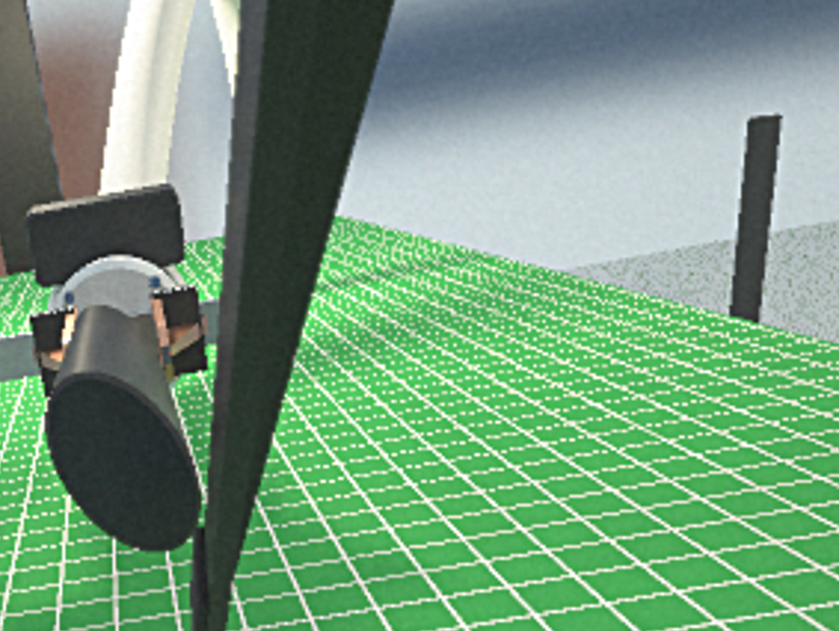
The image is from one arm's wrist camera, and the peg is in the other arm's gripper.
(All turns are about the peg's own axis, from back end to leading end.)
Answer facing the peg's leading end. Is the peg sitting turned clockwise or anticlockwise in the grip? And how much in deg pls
Anticlockwise, 25 degrees
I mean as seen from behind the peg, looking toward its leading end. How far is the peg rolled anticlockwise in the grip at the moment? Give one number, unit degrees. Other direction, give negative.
-25
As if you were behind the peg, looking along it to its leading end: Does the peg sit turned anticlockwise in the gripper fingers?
No
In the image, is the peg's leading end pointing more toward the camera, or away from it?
Toward
